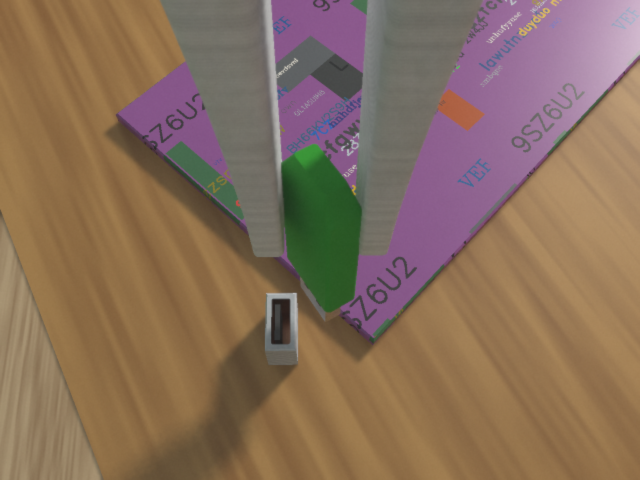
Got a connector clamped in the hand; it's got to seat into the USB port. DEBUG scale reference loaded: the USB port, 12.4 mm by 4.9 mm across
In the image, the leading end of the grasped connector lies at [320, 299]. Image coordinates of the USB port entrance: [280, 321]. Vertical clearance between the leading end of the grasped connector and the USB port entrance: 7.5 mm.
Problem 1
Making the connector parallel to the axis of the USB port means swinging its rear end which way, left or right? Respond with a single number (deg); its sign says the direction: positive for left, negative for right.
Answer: 1
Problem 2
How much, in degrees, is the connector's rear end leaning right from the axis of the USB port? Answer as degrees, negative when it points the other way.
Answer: 1
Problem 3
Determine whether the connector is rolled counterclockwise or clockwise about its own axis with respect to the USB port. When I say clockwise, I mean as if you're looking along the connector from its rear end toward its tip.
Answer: Counterclockwise
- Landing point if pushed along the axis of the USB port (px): [320, 310]
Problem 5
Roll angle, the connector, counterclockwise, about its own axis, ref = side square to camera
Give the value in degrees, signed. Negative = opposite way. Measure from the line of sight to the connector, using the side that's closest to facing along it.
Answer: 32
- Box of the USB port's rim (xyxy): [270, 298, 290, 344]
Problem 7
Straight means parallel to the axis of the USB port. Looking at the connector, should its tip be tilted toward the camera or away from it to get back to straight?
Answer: away
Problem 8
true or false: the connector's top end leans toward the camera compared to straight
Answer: false
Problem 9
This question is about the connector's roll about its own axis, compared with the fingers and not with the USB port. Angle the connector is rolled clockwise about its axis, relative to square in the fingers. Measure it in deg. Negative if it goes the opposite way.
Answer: -31
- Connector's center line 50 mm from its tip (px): [320, 178]
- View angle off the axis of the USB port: 19°
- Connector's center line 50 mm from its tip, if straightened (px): [319, 202]
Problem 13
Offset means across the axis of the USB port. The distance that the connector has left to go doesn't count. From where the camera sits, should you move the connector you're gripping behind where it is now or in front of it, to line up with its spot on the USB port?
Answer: In front
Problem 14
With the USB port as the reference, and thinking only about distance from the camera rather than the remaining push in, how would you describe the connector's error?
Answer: Further from the camera than the target
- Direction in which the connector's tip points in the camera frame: [0.00, 0.53, 0.85]
